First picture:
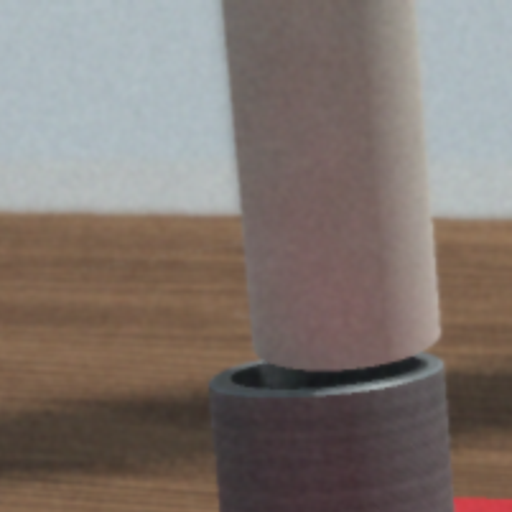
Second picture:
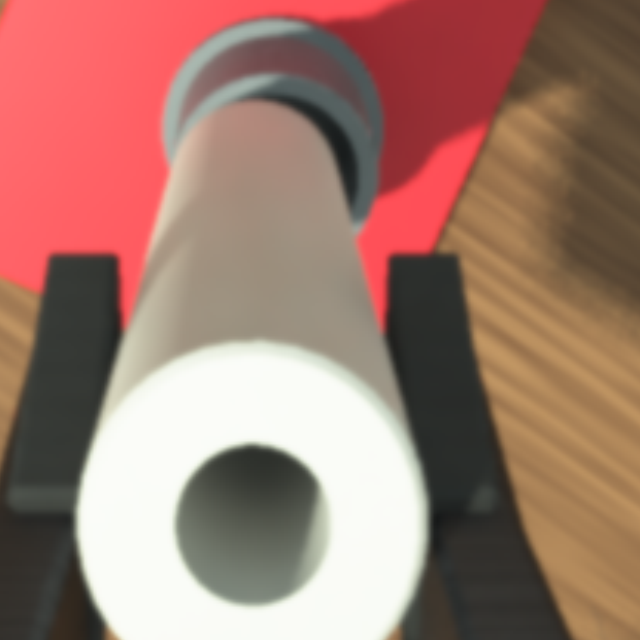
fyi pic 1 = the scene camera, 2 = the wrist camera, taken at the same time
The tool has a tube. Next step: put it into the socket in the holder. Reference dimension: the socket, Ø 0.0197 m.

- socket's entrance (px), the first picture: [325, 370]
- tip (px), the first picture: [346, 339]
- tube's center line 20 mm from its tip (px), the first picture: [330, 149]
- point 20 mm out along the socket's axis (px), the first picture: [309, 175]
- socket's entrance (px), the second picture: [274, 177]
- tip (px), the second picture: [254, 185]
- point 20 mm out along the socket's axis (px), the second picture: [277, 241]
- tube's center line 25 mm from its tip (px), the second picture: [254, 233]
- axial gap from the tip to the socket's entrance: 3.0 mm
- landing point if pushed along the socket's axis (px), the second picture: [254, 176]
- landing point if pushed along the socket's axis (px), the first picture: [348, 368]

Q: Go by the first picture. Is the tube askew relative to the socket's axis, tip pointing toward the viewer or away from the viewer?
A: away

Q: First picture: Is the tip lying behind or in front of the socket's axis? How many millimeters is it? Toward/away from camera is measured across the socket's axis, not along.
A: 0.1 mm in front

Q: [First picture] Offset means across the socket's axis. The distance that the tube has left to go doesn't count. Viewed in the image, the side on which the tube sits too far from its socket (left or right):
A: Right

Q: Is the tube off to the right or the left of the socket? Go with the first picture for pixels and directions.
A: It's off to the right.

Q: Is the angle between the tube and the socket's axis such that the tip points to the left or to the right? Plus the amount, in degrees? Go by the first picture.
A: 0 degrees

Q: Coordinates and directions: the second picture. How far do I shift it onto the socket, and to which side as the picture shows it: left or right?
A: 2.4 mm to the right

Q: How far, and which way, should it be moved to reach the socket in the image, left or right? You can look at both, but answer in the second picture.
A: 2.4 mm right
